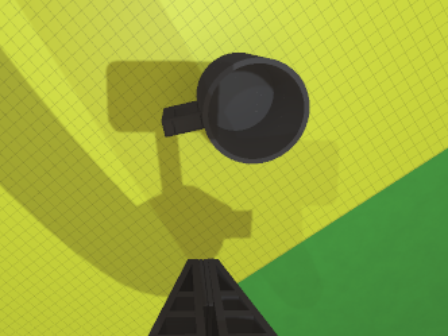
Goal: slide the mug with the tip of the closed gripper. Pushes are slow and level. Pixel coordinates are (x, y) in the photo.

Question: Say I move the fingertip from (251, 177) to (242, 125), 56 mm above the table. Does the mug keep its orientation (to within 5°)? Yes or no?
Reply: Yes
